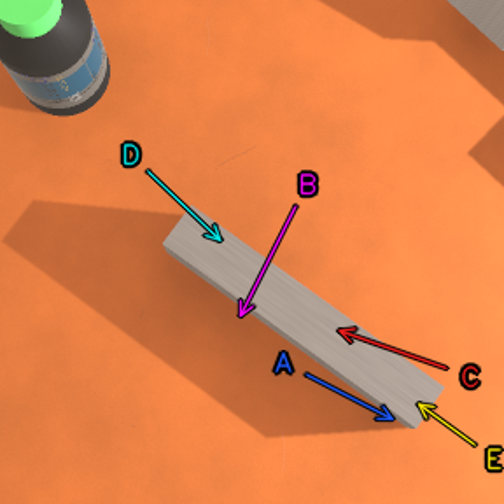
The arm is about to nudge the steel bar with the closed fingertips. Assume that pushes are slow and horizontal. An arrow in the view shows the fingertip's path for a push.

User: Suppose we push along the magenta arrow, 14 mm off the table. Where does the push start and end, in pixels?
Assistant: From [295, 206] to [240, 315]

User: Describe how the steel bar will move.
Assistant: It slides, and turns counterclockwise by about 25° (seen from above).
